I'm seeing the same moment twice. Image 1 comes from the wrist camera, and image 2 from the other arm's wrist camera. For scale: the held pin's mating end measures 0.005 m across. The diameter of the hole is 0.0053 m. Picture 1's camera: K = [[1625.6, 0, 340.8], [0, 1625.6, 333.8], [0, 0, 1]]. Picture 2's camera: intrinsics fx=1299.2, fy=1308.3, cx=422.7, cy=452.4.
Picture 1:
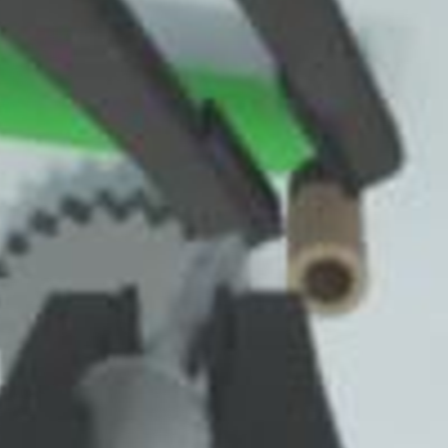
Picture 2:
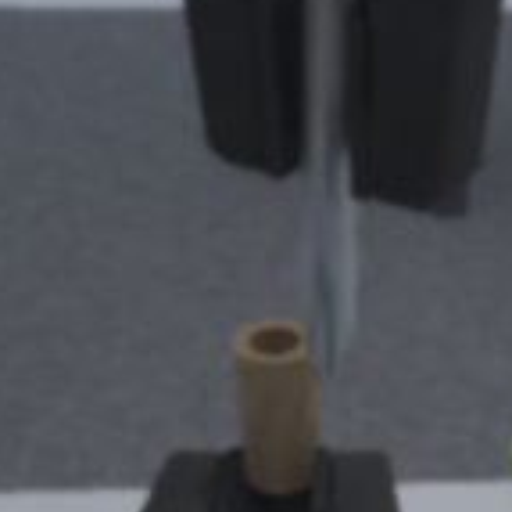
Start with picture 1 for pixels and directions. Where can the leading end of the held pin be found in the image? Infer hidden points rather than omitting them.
[236, 236]
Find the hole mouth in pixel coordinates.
[327, 281]
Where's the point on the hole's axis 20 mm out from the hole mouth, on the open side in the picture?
[330, 379]
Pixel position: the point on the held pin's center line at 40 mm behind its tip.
[149, 406]
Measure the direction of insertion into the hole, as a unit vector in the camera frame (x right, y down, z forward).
[-0.02, -0.47, 0.88]
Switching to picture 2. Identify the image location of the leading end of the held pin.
[323, 386]
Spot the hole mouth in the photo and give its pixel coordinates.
[274, 340]
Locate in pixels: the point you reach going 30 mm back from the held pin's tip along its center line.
[334, 102]
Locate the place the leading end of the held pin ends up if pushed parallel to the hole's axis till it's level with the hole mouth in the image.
[323, 389]
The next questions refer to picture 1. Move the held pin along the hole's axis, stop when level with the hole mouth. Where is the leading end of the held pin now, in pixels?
[236, 235]
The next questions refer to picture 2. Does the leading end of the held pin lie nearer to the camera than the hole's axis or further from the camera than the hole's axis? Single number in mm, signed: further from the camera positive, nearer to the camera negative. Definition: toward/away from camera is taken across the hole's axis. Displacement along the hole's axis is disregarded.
-9
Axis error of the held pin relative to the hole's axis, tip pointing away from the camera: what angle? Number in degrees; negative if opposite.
9
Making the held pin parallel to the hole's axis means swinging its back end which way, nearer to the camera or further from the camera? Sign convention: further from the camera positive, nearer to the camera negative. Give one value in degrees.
9
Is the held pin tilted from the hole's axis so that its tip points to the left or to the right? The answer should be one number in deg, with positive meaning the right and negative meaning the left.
-3
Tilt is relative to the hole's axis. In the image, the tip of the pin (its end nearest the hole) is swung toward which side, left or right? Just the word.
left
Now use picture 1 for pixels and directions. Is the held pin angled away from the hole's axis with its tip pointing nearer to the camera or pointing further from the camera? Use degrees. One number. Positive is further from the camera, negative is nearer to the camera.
5
